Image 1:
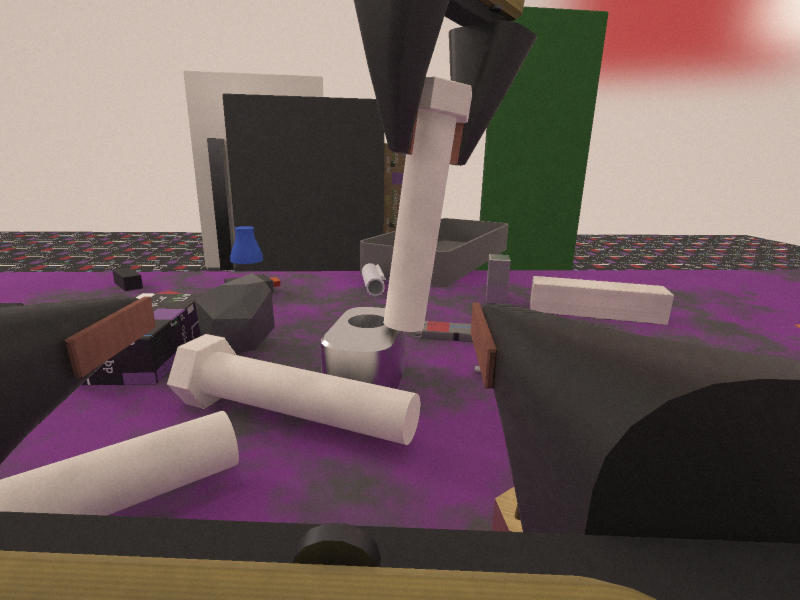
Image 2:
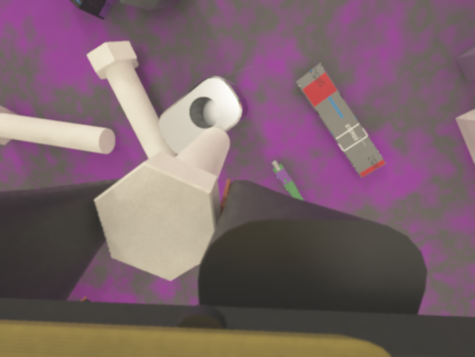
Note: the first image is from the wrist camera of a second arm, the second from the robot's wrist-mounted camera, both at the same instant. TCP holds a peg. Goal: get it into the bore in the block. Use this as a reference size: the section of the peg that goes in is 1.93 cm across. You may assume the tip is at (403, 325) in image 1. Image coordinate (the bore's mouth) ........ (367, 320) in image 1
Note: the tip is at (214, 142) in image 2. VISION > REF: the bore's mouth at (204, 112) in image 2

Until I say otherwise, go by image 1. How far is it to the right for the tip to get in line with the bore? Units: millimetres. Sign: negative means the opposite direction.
-17

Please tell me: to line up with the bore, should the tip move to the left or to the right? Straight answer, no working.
left

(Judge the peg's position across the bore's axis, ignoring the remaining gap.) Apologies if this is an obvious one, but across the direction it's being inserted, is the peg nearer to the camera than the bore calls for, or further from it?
nearer

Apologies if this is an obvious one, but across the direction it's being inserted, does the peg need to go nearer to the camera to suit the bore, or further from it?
further

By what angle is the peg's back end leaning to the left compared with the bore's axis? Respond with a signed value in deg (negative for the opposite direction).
-7

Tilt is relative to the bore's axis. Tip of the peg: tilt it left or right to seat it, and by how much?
Right by 7°

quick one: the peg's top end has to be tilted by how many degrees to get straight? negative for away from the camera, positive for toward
+3°
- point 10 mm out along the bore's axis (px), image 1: (367, 301)
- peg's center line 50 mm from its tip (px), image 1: (419, 219)
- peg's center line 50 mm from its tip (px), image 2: (200, 164)
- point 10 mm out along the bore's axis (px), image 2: (199, 113)
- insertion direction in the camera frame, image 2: [0.17, -0.29, 0.94]
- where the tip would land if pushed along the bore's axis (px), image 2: (215, 142)
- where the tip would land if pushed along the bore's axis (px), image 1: (403, 327)
